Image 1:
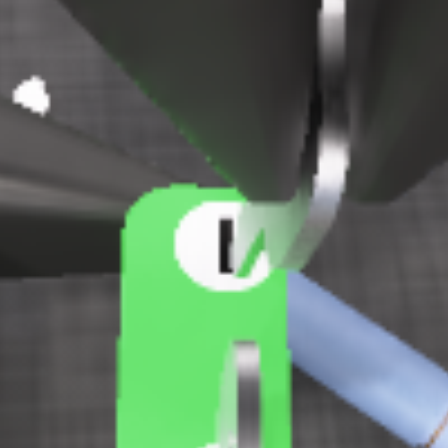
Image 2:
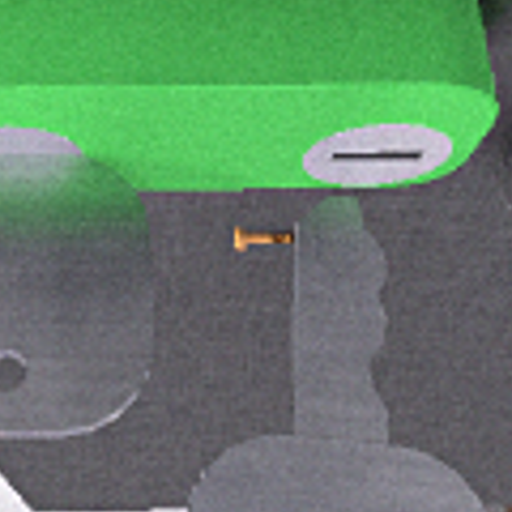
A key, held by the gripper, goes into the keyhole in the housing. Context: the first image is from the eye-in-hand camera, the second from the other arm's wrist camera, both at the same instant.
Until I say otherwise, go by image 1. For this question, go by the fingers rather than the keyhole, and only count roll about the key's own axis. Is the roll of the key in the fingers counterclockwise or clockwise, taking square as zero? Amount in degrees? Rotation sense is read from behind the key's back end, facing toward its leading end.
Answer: clockwise, 0.9 degrees

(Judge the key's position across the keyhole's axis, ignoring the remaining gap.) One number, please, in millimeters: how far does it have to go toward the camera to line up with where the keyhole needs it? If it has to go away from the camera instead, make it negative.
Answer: -3.5 mm

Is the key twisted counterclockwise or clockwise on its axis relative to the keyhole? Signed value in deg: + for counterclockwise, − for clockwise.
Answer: 0.0

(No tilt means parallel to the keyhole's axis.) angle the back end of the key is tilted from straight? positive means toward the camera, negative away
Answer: +4.8°

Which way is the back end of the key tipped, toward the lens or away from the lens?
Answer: Toward the lens

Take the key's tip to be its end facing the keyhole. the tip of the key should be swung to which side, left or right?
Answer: right

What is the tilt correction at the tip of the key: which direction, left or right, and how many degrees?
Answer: Right, 6.2°

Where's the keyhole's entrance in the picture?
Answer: (226, 245)

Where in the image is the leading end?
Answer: (237, 255)

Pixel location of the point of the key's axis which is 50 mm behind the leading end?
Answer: (329, 76)

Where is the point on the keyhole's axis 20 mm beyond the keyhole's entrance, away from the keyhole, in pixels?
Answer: (239, 173)

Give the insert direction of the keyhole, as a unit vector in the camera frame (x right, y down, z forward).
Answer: [-0.07, 0.42, 0.90]

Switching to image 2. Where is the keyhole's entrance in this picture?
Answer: (376, 156)

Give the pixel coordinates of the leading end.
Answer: (341, 199)

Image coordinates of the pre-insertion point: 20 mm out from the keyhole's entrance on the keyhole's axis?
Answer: (402, 346)

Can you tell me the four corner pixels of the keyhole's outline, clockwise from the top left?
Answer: (333, 152), (423, 151), (418, 160), (329, 160)

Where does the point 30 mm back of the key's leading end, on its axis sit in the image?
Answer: (338, 507)

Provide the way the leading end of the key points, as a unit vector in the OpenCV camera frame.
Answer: [0.10, -0.93, 0.36]

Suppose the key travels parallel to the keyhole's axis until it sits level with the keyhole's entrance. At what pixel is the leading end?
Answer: (337, 161)

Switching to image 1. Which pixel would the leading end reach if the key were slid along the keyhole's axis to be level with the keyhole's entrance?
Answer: (234, 269)

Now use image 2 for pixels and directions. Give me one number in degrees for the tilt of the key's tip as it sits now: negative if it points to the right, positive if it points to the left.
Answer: -7.0°

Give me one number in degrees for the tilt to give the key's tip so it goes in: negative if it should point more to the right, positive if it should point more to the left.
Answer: +7.0°
